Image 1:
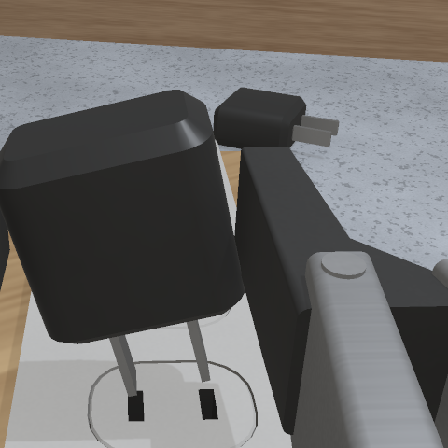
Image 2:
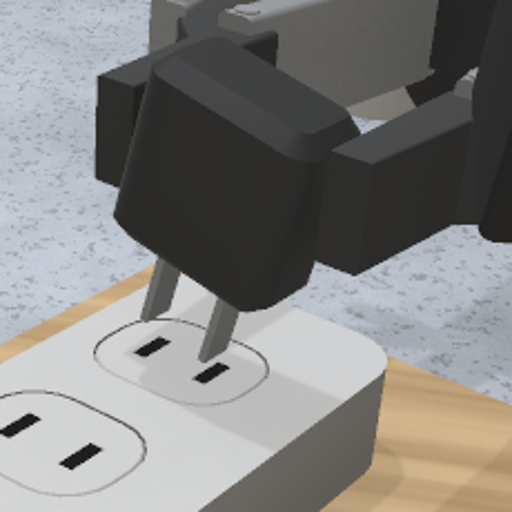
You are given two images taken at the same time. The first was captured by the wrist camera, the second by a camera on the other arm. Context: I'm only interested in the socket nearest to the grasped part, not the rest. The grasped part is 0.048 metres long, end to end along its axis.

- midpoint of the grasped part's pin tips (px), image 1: [168, 377]
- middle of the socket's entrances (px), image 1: [172, 404]
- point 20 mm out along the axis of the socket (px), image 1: [174, 312]
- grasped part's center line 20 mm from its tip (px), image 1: [142, 285]
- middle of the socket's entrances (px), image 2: [181, 359]
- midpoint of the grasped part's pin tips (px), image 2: [182, 335]
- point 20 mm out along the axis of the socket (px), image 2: [188, 254]
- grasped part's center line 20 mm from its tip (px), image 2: [212, 239]
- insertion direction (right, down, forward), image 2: [-0.06, 0.85, 0.52]
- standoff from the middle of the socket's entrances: 5 mm
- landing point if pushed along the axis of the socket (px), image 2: [180, 363]
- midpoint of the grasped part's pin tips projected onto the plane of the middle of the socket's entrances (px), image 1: [168, 400]

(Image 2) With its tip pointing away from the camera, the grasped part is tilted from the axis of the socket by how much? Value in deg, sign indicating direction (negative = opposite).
8

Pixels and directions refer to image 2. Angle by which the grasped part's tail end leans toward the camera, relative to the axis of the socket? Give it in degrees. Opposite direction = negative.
8

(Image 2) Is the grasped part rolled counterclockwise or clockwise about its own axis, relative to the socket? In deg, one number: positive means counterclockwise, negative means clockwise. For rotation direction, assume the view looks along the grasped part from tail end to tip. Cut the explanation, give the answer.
0

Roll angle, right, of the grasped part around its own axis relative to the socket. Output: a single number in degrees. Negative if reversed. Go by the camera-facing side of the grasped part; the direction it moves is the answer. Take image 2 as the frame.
0

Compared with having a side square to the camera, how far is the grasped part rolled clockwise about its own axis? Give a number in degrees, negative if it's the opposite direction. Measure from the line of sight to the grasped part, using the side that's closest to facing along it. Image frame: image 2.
28

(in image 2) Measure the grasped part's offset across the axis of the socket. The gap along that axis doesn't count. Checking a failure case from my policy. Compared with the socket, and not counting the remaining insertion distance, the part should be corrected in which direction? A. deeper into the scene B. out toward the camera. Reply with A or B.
A

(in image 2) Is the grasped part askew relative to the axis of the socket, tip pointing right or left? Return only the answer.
left

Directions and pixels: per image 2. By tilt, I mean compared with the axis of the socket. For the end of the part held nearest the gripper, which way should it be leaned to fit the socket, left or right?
left

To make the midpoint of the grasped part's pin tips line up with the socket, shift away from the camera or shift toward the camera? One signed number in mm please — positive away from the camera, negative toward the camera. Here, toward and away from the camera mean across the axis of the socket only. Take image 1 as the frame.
-1
